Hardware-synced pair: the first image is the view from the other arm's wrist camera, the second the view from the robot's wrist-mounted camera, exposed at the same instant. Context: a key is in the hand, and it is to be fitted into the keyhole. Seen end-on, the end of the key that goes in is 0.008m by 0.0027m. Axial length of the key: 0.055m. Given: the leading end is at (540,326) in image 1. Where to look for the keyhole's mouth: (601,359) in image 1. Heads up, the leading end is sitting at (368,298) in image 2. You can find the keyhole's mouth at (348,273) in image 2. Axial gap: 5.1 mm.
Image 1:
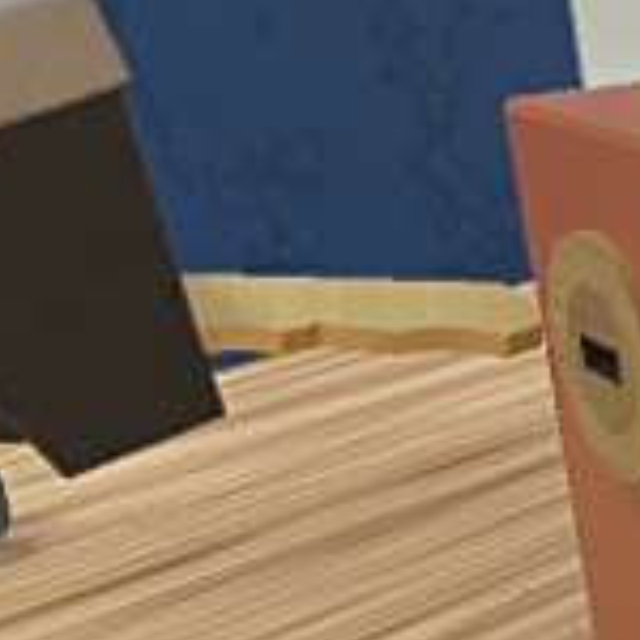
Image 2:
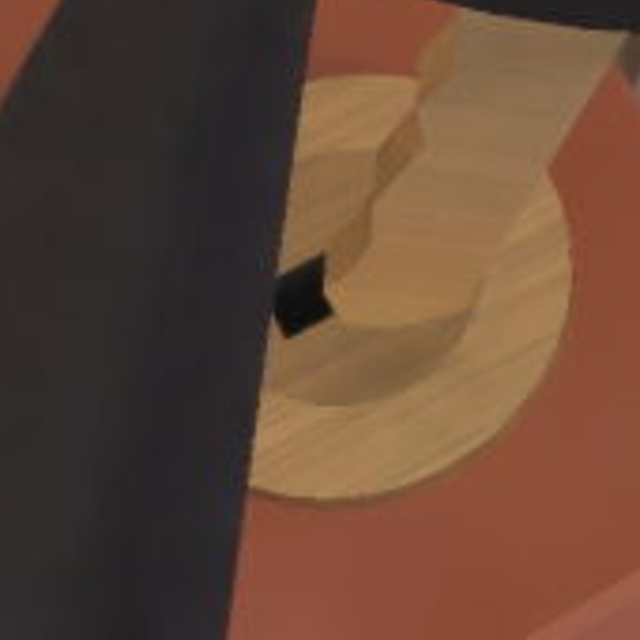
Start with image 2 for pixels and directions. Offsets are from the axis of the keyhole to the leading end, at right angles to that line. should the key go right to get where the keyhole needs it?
no

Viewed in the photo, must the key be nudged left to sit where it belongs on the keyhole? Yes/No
Yes

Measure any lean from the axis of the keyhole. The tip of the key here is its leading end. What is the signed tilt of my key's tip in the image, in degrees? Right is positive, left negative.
-18.5°

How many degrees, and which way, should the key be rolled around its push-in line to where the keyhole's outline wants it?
29.3° counterclockwise.

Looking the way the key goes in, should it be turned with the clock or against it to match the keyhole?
Against it

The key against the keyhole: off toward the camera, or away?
toward the camera

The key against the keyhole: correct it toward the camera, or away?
away
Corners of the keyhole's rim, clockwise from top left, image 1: (579,332), (618,351), (623,388), (584,367)
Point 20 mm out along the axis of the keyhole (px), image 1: (379,407)
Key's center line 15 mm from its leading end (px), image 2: (445,154)
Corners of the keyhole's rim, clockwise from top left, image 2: (258,286), (409,207), (437,260), (285,341)
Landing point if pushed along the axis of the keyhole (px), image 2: (378,343)
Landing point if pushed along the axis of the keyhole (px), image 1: (595,315)

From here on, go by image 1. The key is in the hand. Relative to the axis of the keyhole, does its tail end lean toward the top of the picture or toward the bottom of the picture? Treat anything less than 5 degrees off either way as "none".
Up

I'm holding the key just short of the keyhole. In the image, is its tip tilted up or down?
Down

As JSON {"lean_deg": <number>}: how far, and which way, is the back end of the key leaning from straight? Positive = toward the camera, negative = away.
{"lean_deg": -14.2}
